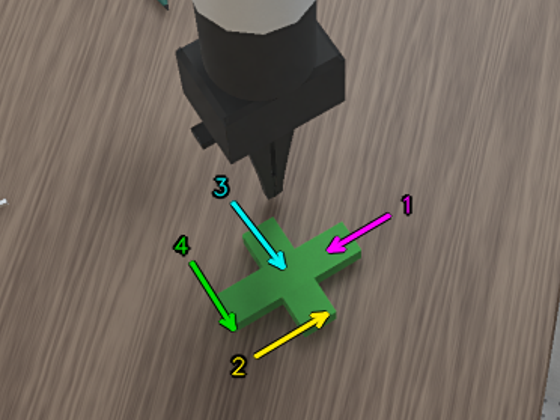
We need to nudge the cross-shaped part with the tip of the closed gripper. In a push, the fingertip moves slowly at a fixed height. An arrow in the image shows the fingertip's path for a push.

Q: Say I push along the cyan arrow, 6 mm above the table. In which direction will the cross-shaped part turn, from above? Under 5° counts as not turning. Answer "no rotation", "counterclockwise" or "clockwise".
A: no rotation
